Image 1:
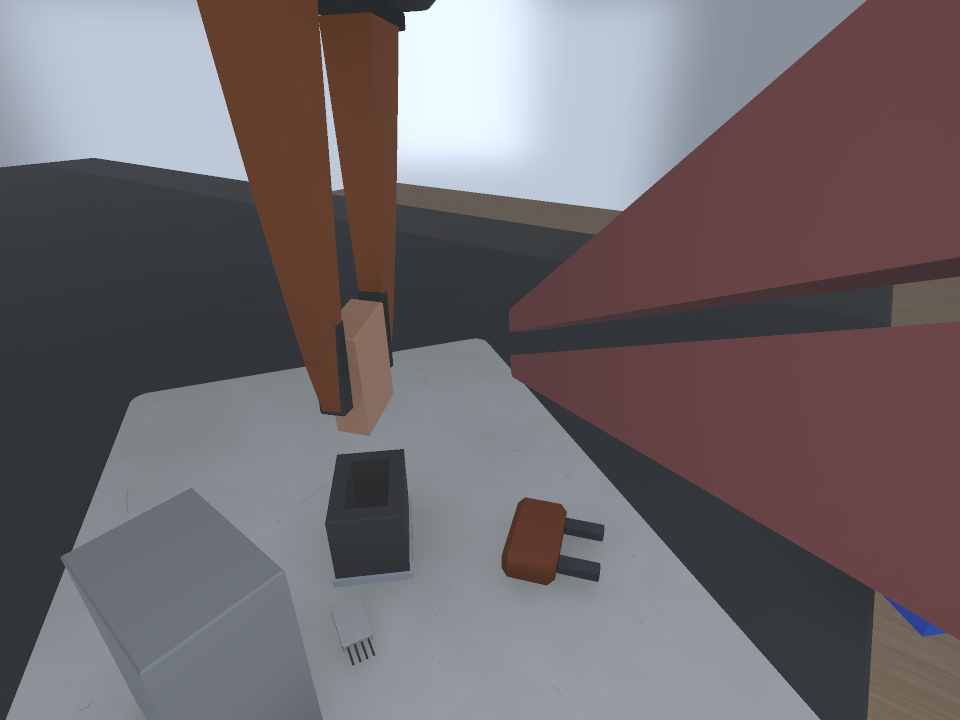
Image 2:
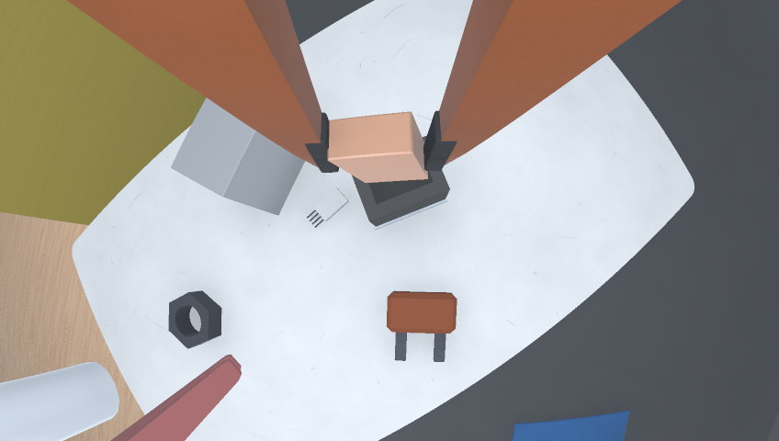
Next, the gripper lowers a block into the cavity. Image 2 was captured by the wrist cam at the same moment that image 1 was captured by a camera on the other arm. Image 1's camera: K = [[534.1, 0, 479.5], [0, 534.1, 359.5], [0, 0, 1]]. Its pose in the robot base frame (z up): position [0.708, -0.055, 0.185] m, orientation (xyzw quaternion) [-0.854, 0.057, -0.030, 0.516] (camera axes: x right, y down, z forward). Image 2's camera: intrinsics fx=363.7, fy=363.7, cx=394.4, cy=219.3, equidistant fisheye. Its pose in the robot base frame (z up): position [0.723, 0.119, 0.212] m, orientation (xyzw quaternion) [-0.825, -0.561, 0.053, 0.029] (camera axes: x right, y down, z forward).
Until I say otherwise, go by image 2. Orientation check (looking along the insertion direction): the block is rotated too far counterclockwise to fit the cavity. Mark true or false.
False
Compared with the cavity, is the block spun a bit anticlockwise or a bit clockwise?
clockwise
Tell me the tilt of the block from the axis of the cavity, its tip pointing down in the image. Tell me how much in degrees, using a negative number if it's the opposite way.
-3
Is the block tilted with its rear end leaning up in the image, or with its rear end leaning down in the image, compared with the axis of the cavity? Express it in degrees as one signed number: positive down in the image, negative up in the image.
3
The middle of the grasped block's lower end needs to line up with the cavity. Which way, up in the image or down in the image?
up
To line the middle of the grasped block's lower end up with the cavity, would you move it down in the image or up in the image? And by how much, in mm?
up, 3.4 mm
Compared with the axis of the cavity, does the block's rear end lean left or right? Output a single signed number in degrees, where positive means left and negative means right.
8
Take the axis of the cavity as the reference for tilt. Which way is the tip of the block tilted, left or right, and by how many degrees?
Right, 8 degrees
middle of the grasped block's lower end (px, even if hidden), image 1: [367, 412]
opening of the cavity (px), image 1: [368, 482]
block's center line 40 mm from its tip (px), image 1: [353, 325]
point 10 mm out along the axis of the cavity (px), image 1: [365, 463]
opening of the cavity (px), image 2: [398, 177]
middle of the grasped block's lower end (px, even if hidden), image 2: [396, 165]
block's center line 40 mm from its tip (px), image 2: [371, 138]
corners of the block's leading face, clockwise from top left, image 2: [366, 154], [425, 150], [426, 178], [367, 181]
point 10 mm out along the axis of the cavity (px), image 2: [397, 172]
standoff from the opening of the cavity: 35.5 mm
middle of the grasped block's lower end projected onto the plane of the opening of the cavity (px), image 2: [399, 183]
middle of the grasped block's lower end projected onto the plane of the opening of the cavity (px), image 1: [376, 482]
